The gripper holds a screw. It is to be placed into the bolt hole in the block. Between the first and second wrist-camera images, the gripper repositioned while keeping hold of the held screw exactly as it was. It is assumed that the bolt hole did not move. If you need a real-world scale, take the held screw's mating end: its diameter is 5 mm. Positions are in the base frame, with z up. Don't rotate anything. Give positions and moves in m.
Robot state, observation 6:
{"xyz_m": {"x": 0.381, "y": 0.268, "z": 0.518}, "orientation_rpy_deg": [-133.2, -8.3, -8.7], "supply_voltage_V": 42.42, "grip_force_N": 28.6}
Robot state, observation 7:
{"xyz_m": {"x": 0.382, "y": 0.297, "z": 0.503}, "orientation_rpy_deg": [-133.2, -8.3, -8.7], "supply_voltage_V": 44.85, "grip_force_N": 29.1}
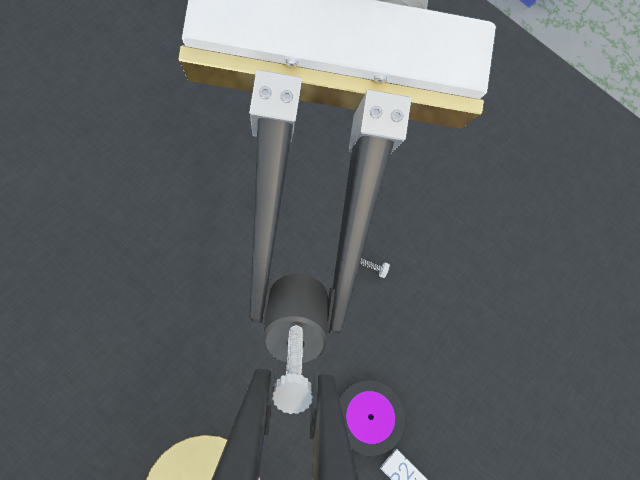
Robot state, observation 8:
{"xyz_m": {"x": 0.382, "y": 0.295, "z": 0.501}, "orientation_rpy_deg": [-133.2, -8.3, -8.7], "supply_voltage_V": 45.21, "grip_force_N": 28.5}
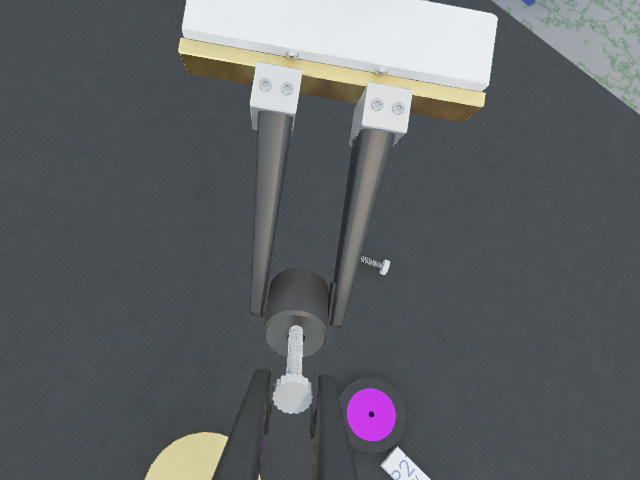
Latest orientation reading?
[-133.2, -8.3, -8.7]

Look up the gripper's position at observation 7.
{"x": 0.382, "y": 0.297, "z": 0.503}

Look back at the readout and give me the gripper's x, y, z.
{"x": 0.382, "y": 0.295, "z": 0.501}

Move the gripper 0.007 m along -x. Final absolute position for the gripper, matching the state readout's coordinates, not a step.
{"x": 0.375, "y": 0.295, "z": 0.501}
